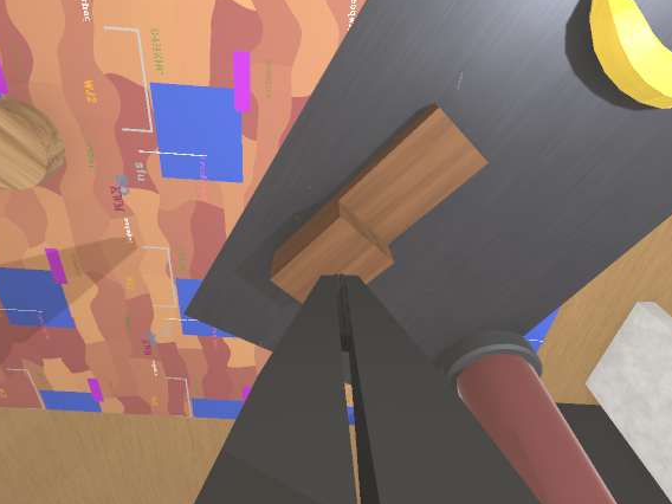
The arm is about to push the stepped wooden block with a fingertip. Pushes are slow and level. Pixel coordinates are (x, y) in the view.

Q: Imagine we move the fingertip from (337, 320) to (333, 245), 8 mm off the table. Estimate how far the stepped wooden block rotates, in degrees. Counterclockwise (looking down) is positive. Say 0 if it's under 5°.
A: -17

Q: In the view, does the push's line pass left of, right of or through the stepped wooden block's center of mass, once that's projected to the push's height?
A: Left of it

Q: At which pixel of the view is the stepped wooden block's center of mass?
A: (352, 234)

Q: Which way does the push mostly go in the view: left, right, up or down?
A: up
